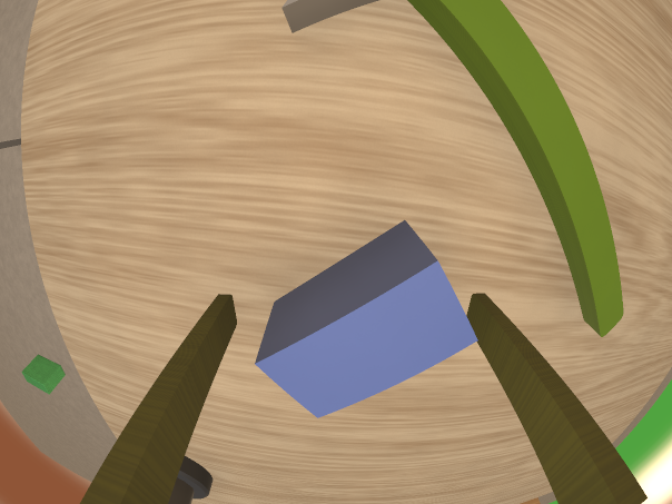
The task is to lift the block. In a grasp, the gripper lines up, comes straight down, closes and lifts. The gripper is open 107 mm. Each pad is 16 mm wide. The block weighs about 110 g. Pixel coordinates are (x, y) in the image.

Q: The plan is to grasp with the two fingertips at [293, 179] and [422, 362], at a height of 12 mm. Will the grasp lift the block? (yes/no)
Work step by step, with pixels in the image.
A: Way in: clear.
The fingers overlap it by 31 mm from their tips.
Width at the pads: 37 mm
Once gripped, the pads press on it head-on.
Weight: about 110 g
Center of mass: [363, 320], 8 mm horizontally from the middle of where it's gripped
The pads can hold that.
Answer: yes
